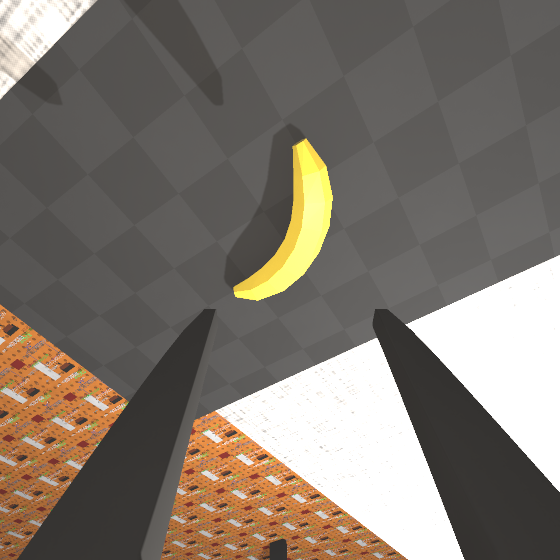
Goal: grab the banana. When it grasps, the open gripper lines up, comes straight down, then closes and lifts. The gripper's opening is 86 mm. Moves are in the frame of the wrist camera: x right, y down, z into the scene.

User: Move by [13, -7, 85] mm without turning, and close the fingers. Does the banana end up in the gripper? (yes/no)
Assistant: no
